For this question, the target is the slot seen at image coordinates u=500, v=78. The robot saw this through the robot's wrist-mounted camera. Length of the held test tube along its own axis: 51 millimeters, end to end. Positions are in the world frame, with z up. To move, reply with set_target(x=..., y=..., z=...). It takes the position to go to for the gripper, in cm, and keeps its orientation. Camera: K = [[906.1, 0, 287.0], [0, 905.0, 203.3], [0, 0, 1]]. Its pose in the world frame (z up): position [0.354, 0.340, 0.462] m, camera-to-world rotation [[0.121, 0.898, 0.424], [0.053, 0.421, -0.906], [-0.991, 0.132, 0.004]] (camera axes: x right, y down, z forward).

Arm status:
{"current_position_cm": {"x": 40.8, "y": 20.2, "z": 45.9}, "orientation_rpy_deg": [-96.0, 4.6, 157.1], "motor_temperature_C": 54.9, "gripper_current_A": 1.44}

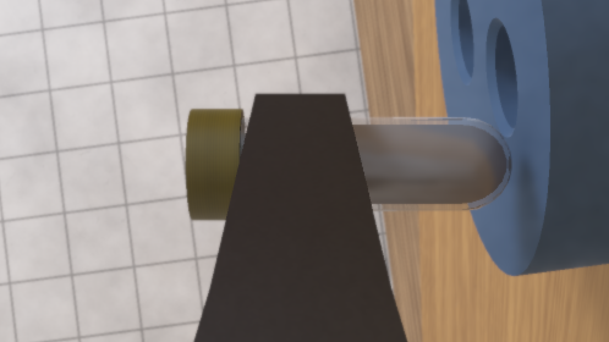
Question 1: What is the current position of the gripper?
{"x": 40.8, "y": 20.2, "z": 45.9}

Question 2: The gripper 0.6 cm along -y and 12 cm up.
set_target(x=40.8, y=19.6, z=57.9)

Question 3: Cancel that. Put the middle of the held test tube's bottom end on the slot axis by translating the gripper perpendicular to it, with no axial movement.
set_target(x=39.9, y=18.7, z=45.9)
